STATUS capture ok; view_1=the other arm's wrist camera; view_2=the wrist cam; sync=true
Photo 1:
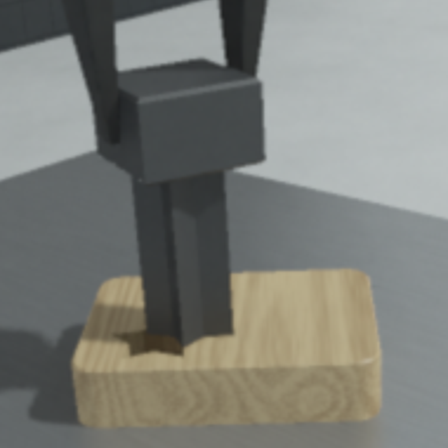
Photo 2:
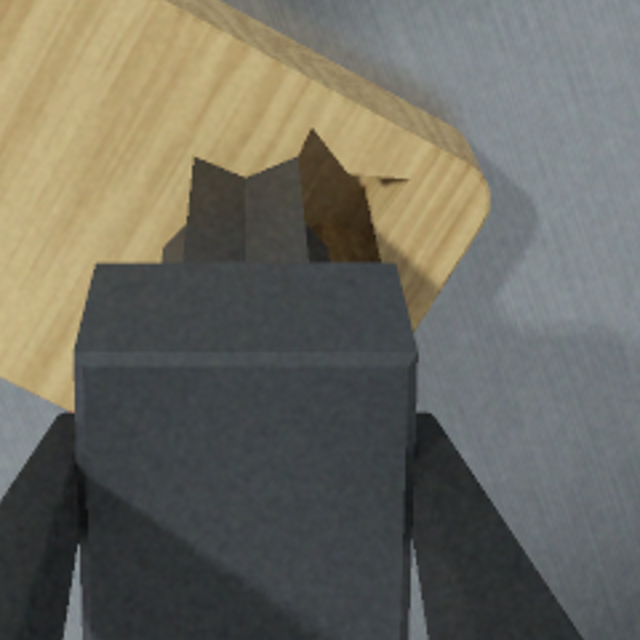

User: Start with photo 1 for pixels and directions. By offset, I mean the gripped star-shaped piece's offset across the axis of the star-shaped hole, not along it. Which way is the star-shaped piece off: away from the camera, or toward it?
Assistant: away

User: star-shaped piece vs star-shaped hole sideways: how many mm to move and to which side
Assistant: 10 mm, left

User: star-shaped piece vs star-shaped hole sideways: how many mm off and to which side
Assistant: 10 mm, right

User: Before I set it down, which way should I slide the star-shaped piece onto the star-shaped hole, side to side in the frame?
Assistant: Left
